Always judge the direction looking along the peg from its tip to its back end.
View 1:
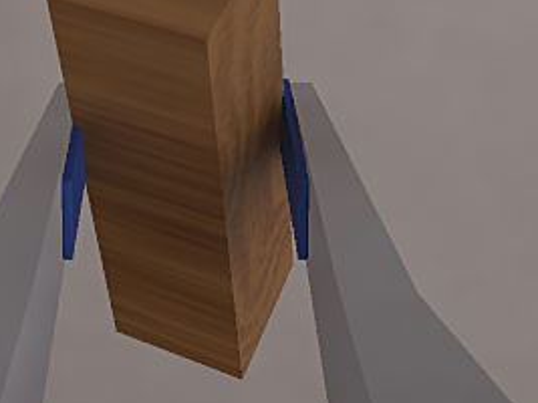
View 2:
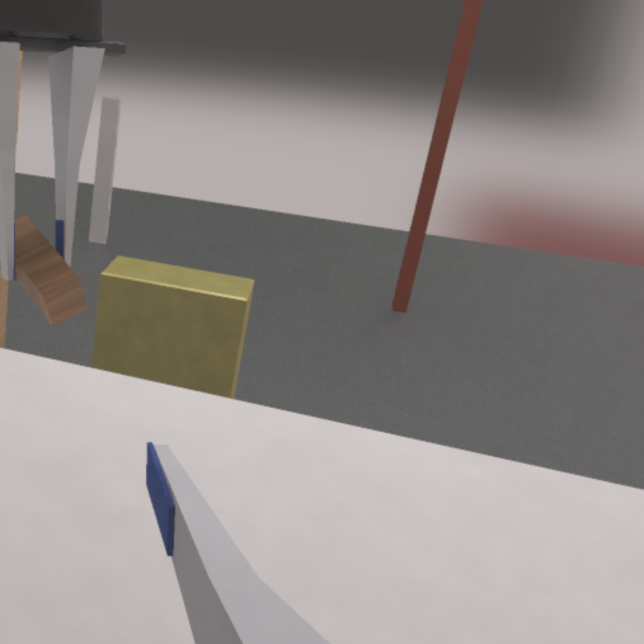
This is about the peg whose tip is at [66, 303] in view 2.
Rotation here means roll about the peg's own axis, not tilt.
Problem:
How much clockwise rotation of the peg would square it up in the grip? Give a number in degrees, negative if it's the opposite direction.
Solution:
24.6
